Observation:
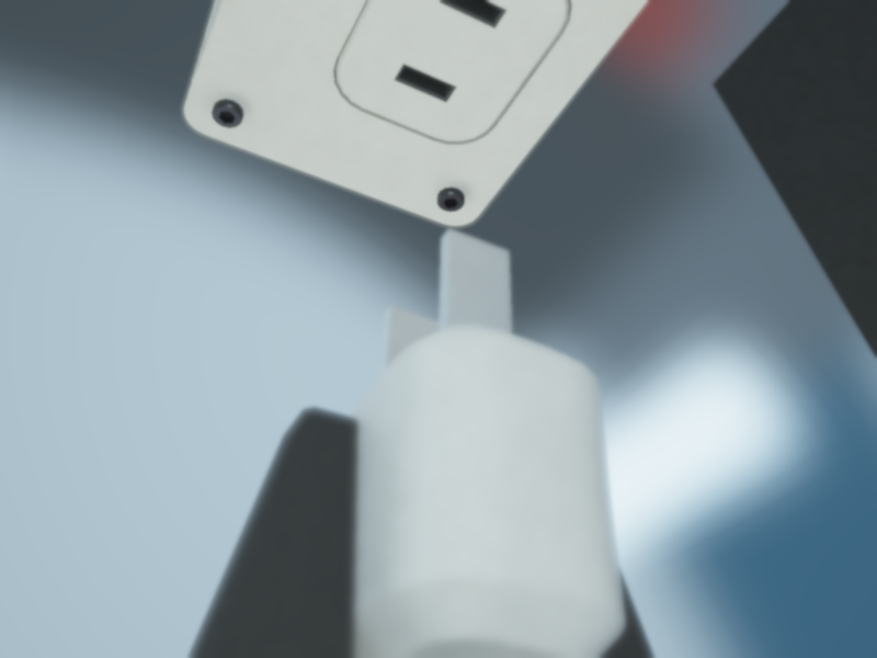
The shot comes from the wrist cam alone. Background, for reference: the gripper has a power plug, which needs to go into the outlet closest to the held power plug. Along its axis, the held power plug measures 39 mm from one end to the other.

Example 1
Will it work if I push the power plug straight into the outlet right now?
Yes. It's lined up and straight, so push it straight in.
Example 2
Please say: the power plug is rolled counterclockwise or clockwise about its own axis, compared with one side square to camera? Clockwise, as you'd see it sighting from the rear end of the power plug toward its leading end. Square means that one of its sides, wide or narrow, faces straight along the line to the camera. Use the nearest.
clockwise
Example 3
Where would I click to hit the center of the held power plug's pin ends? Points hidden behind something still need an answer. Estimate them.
(443, 281)
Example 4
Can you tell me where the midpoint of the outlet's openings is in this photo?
(448, 46)
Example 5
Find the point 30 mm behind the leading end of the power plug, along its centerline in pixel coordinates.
(436, 573)
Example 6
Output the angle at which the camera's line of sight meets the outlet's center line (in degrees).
35°
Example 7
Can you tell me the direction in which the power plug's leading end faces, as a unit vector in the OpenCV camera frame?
[0.02, -0.79, 0.61]
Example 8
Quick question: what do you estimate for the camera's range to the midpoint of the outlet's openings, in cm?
11.8 cm
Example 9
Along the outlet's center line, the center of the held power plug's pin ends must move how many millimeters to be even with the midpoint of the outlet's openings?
38.5 mm
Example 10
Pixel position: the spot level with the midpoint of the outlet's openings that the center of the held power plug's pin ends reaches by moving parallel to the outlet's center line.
(447, 44)
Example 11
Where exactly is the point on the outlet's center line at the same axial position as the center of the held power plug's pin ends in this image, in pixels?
(445, 282)
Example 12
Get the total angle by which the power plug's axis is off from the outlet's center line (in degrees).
0°
